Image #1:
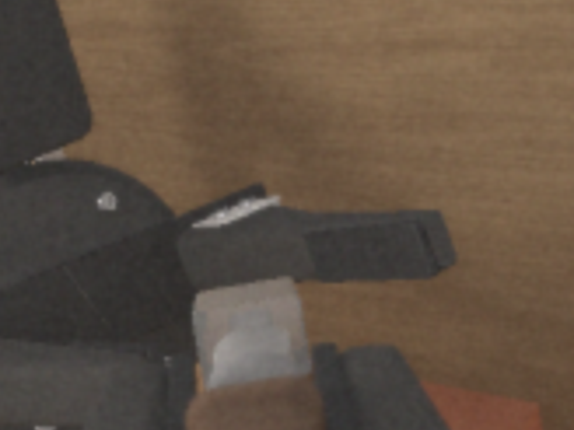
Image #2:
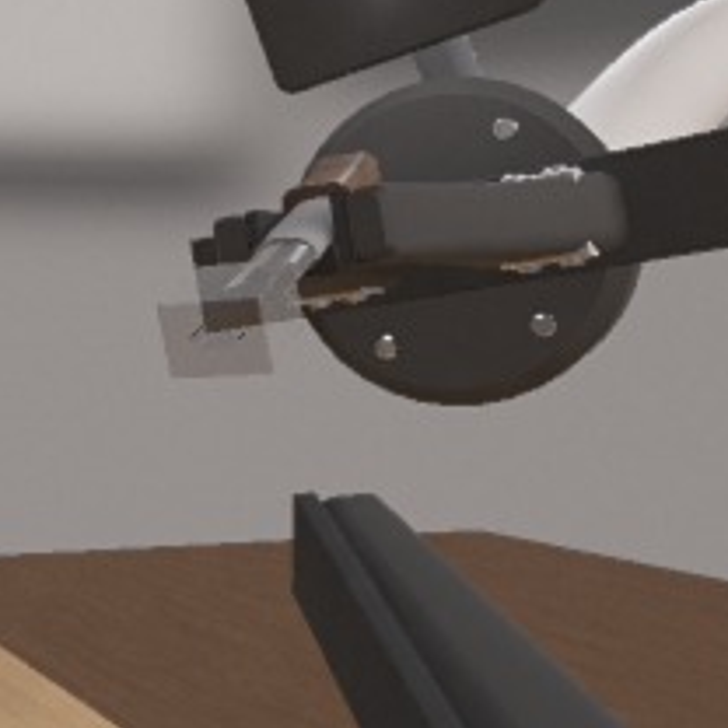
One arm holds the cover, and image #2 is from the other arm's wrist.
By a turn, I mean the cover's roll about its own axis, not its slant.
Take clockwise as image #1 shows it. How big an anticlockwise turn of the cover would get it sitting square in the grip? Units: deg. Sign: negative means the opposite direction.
-5
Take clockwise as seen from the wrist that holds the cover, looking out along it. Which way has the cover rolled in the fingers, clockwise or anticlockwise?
anticlockwise
